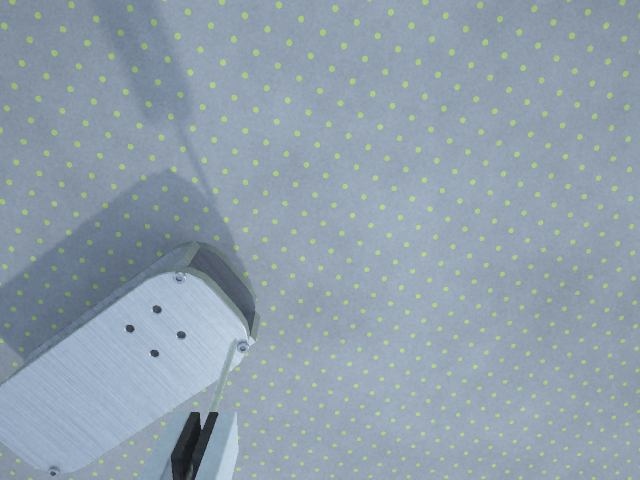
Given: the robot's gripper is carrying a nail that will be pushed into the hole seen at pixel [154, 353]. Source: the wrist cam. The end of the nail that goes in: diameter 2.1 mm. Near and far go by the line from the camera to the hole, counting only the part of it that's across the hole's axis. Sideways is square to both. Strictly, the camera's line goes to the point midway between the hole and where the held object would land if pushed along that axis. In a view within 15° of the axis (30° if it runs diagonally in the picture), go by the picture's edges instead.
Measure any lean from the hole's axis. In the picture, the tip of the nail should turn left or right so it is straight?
left
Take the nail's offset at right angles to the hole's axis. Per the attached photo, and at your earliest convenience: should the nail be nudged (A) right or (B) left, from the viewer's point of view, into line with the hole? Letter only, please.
B
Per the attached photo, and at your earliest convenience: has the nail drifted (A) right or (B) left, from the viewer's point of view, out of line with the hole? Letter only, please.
A
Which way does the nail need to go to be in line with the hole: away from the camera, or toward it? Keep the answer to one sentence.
It needs to go away from the camera.
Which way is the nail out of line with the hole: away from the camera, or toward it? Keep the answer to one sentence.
It is out of line toward the camera.
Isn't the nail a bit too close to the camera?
Yes
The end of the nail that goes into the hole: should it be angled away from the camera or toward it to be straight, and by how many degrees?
Away from the camera, 2°
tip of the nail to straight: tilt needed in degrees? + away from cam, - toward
+2°
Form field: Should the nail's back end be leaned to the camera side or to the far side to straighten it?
The back end should be leaned 2° to the camera side.
